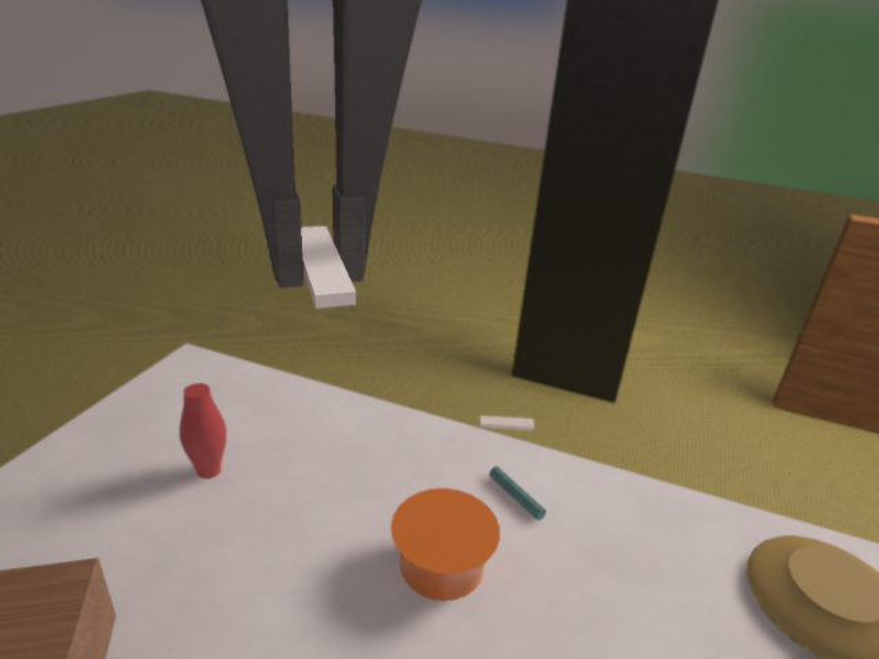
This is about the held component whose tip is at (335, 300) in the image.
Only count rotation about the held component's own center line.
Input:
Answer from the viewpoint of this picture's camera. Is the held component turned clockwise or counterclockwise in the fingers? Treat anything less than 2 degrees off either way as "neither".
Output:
neither

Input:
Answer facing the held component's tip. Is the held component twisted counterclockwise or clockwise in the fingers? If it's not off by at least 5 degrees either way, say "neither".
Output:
neither

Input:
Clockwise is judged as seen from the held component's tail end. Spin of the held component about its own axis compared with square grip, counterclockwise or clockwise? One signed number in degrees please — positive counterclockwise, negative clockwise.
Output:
0
